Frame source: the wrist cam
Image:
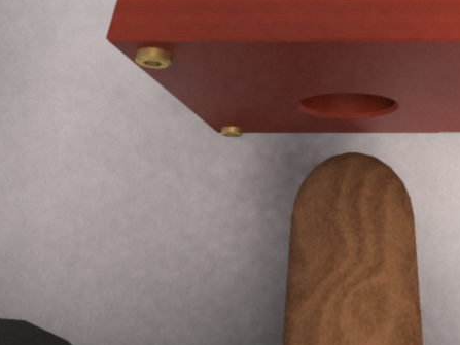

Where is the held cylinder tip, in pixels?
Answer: (352, 155)
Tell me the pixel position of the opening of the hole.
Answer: (347, 106)
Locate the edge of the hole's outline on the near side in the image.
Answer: (347, 94)
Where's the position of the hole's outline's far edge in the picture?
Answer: (347, 117)
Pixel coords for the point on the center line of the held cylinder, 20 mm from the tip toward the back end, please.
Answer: (352, 297)
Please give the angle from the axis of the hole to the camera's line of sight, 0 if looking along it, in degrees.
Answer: 76 degrees
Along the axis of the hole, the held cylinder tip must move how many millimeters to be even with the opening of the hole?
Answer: 12.8 mm
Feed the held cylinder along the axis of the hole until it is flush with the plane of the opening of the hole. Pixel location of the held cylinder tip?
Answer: (352, 82)
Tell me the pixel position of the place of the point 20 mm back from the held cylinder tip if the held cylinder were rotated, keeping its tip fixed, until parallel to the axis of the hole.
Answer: (352, 296)
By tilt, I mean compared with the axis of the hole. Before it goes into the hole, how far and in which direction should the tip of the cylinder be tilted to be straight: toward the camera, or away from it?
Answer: 6° toward the camera
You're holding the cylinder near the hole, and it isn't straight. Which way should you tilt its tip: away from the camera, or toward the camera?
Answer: toward
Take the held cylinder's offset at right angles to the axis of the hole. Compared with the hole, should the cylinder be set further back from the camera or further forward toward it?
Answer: Further back
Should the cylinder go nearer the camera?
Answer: No
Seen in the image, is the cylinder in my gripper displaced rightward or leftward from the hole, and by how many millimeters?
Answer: Rightward, 1.0 mm
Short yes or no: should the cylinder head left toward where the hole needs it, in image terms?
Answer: Yes
